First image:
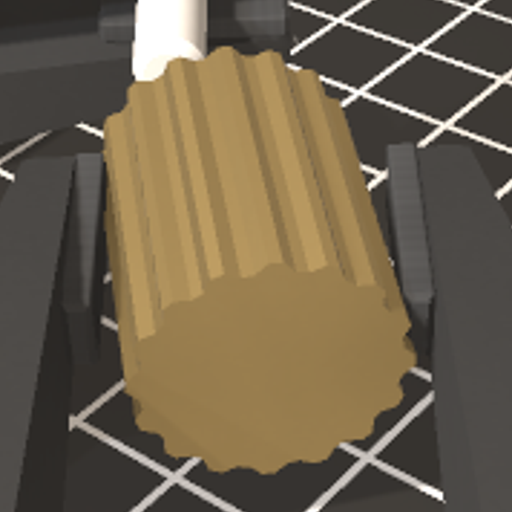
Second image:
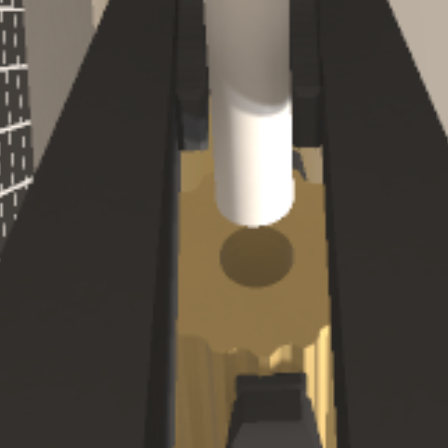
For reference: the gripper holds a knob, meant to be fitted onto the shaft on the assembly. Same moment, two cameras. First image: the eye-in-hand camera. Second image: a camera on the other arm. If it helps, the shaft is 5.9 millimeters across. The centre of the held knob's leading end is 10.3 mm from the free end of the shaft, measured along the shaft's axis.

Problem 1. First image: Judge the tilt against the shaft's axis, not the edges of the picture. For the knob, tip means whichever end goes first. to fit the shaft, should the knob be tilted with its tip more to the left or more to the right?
right
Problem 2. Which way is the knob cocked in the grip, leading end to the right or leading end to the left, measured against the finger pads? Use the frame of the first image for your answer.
Left
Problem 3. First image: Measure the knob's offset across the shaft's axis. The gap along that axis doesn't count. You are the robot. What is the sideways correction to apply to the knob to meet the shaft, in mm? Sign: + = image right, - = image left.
-4.4 mm
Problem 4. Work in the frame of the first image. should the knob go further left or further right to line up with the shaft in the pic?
further left
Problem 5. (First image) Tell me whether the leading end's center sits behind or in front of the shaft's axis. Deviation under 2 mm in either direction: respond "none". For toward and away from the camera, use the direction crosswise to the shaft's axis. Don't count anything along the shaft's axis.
none
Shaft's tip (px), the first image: [168, 74]
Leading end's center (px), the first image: [223, 152]
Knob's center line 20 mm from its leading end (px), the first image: [263, 335]
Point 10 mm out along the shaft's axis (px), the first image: [165, 150]
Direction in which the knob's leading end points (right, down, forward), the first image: [-0.15, -0.64, 0.76]
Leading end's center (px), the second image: [256, 256]
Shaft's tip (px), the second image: [255, 206]
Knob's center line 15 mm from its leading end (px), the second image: [260, 353]
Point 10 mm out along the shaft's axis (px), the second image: [258, 294]
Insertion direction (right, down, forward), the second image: [-0.01, -0.79, -0.61]
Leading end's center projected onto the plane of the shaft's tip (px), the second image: [252, 166]
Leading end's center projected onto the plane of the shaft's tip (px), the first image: [224, 73]
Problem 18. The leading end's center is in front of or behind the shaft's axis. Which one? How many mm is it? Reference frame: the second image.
Behind, 4.4 mm
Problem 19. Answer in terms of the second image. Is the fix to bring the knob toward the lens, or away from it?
Toward the lens, 4.4 mm.
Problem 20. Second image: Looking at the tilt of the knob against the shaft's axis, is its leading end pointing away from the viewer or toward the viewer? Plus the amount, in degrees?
Toward, 8 degrees
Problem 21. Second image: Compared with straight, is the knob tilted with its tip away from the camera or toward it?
It's tilted with its tip toward the camera.
